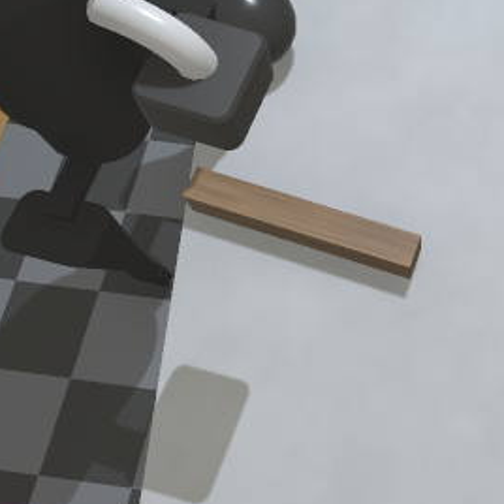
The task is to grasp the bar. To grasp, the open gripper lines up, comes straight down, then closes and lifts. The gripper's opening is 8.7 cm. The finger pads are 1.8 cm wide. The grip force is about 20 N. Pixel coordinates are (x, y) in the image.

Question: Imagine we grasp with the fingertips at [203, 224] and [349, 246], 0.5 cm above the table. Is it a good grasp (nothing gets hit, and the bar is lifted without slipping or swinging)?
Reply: No.
